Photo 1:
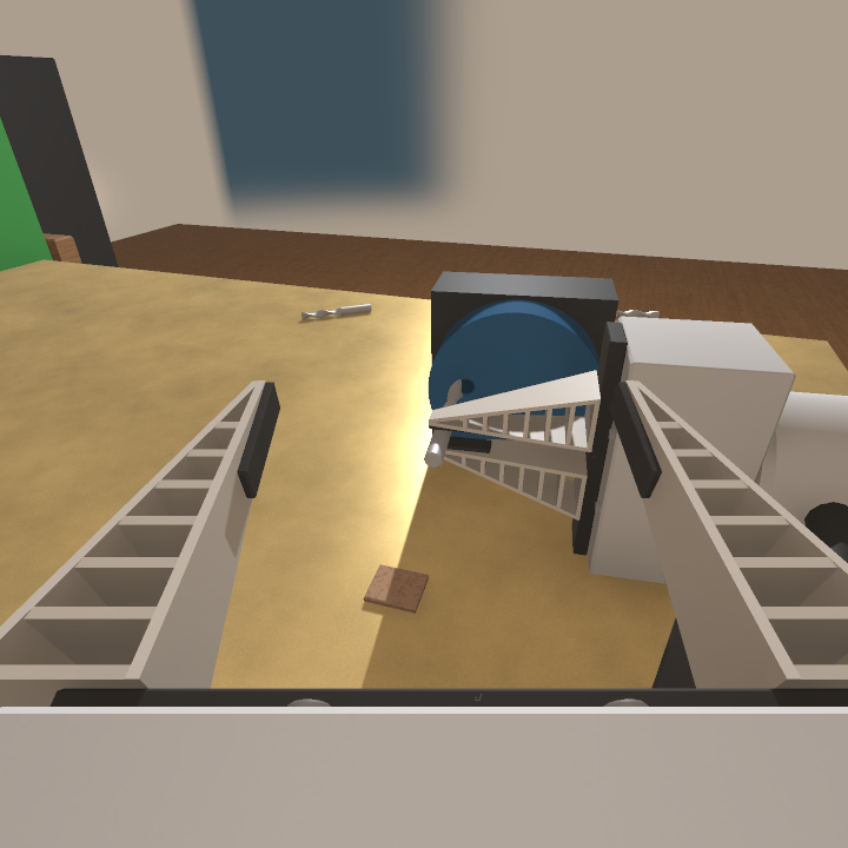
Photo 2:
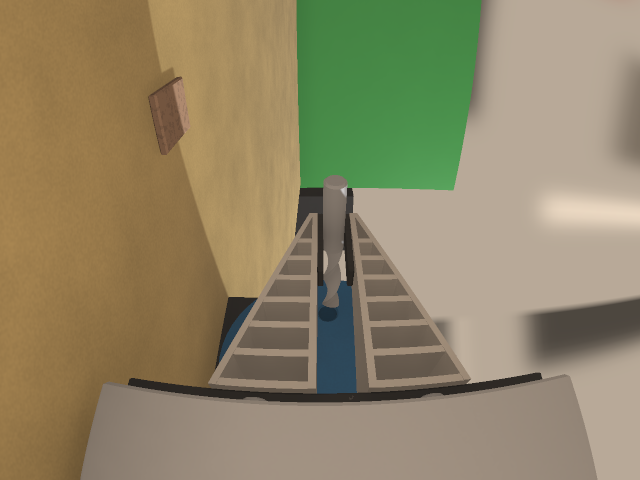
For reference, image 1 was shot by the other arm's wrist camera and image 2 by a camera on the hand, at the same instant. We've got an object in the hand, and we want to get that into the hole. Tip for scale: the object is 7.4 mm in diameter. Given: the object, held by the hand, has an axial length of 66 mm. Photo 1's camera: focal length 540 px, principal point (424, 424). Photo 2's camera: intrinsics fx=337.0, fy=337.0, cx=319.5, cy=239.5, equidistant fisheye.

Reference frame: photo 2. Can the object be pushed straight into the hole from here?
No. Shift the object 1.1 mm to the left and 3.6 mm toward the viewer. Then push it straight in.
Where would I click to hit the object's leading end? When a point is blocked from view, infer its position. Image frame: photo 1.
(458, 385)
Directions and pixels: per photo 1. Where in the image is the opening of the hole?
(465, 387)
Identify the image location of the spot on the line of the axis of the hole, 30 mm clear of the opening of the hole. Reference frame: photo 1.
(456, 417)
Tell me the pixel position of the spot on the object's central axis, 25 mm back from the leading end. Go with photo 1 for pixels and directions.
(449, 410)
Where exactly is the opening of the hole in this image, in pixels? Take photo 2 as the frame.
(327, 312)
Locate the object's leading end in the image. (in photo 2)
(330, 304)
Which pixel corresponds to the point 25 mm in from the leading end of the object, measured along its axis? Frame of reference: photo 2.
(332, 267)
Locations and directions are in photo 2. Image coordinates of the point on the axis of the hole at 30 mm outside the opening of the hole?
(329, 268)
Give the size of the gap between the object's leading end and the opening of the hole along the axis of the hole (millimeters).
1.3
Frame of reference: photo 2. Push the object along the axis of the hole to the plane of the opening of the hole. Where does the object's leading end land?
(330, 305)
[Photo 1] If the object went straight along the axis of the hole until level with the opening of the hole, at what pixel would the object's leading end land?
(458, 384)
